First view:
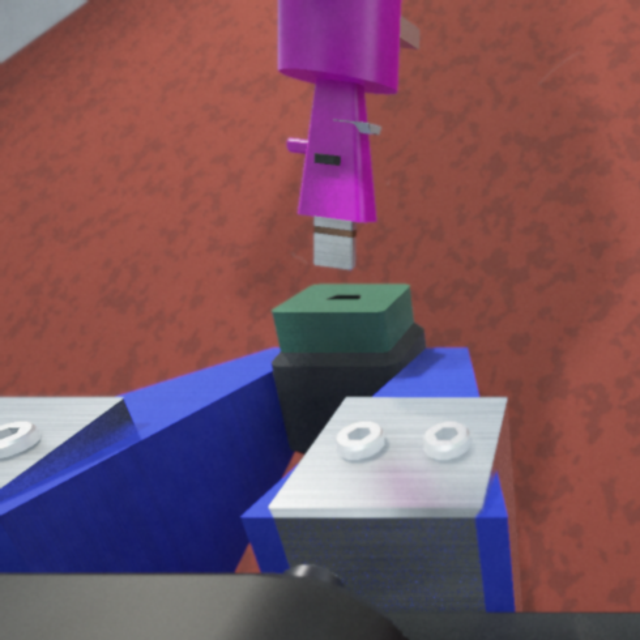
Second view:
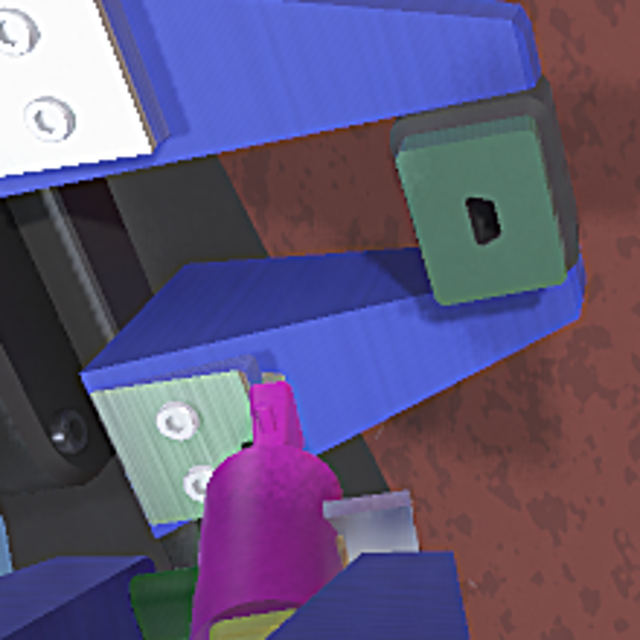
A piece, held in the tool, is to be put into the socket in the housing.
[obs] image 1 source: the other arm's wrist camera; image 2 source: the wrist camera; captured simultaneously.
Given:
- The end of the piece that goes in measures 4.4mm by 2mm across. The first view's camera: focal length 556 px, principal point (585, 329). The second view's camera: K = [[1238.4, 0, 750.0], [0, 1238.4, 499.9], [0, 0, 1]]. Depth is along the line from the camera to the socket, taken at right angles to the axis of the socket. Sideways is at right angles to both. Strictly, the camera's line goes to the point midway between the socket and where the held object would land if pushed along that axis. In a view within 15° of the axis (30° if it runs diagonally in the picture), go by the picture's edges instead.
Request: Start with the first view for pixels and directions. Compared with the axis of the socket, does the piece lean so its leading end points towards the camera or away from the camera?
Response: towards
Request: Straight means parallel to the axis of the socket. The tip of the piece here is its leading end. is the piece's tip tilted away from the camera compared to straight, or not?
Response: no
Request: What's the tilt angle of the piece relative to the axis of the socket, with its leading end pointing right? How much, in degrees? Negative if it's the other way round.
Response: -9.4
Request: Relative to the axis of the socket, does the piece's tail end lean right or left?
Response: right
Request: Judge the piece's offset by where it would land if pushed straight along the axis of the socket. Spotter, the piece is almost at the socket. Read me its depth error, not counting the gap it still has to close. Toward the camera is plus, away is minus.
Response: +24 mm
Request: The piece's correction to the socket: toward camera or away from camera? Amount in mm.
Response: Away from camera, 24 mm.
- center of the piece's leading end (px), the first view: (337, 266)
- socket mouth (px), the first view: (345, 297)
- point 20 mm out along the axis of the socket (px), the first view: (323, 162)
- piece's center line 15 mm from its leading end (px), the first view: (339, 123)
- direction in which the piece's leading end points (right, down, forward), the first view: [-0.12, 0.97, 0.23]
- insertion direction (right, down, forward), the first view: [0.00, 0.93, 0.36]
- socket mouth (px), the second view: (484, 220)
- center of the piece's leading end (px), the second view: (277, 389)
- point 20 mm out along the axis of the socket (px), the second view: (473, 289)
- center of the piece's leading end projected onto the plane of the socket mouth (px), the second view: (296, 346)
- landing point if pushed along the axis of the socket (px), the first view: (351, 355)
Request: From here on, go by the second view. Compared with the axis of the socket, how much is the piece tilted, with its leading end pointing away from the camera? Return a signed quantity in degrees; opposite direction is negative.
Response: -1.8
